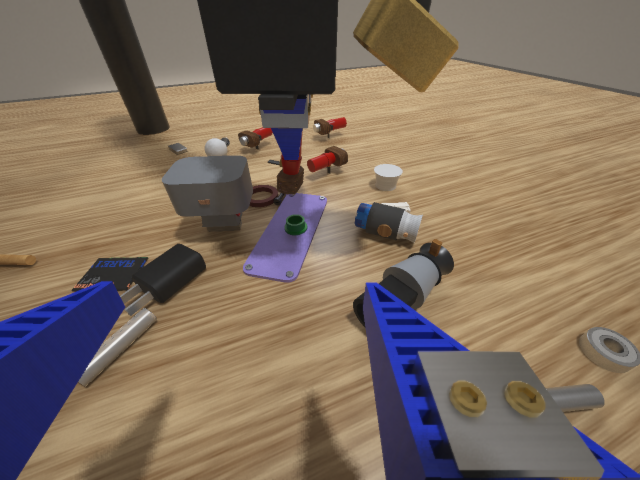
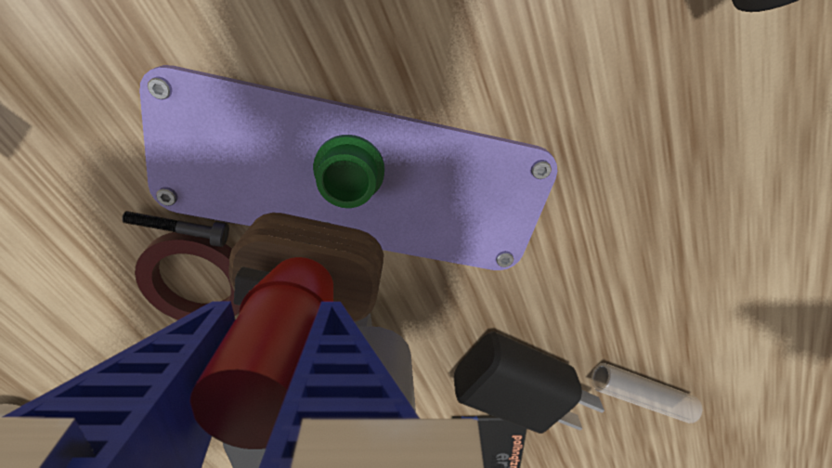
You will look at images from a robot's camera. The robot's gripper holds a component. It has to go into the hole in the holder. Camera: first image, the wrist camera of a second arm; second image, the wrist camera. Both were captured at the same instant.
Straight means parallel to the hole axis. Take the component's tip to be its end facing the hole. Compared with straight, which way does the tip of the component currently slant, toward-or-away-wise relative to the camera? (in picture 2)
Away from the camera

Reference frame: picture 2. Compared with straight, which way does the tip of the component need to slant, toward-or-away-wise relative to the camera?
Toward the camera

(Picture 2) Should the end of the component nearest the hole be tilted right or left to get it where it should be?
left

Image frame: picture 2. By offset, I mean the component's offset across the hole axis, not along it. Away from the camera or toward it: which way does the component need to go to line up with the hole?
toward

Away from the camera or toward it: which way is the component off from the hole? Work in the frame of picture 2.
away

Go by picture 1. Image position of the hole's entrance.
(295, 219)

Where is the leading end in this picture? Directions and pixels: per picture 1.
(290, 192)

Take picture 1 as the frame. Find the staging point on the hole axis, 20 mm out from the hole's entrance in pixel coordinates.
(293, 200)

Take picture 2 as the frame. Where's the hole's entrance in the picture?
(345, 182)

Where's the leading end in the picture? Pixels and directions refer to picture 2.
(321, 242)

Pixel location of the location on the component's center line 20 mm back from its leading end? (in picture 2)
(299, 290)

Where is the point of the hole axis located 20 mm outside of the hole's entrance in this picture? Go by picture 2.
(335, 220)

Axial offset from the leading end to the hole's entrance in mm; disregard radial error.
26 mm

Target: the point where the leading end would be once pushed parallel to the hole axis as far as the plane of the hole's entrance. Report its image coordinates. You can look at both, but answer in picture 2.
(337, 189)

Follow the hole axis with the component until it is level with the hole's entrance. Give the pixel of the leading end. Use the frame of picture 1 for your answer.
(292, 218)

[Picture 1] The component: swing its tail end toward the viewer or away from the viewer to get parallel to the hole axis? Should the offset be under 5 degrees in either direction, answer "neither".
neither

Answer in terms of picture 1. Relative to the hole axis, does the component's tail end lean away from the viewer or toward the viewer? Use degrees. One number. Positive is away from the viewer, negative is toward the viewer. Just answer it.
1
